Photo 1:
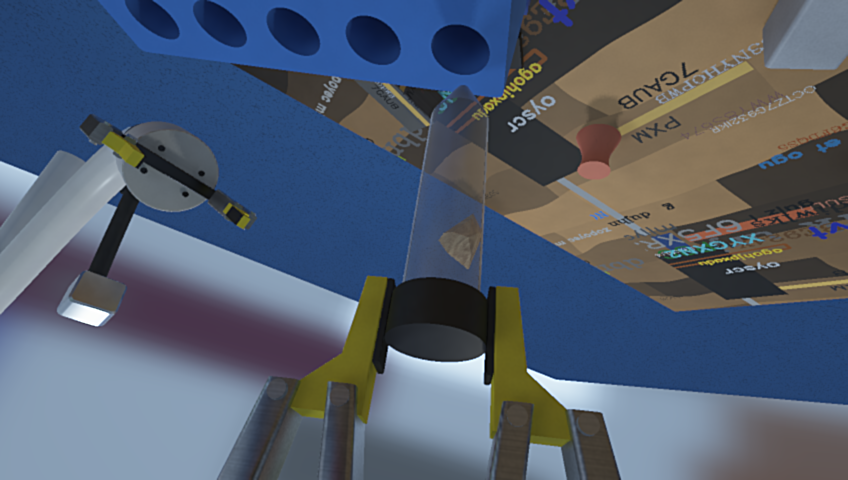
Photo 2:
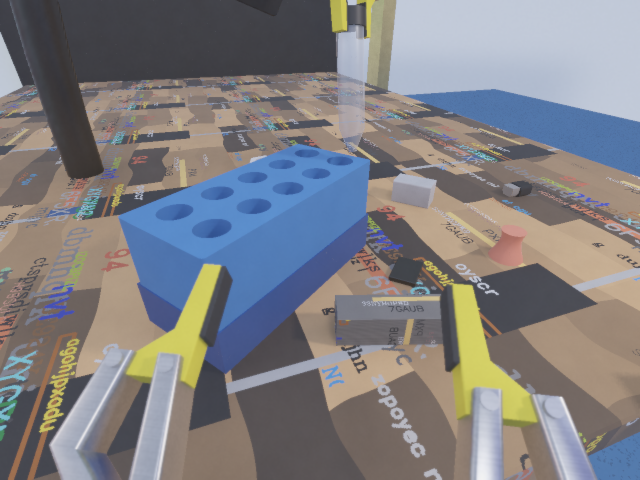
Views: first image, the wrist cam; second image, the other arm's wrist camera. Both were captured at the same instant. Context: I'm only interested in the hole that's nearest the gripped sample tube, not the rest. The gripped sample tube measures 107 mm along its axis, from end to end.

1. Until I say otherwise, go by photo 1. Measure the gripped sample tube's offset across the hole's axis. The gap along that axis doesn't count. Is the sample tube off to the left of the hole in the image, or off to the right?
It's off to the right.

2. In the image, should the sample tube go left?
Yes

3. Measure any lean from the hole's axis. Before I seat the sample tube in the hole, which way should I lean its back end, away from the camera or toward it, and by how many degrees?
Away from the camera, by 12.8 degrees.

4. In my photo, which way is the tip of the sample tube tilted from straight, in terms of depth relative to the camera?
Away from the camera

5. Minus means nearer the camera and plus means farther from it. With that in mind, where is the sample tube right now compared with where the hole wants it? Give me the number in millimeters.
+9 mm

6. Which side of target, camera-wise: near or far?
Far.

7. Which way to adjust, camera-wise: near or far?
Near.

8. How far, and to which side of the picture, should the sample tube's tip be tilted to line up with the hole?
6.4° to the right

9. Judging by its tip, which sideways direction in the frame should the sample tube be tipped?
Right

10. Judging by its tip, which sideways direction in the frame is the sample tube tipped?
Left
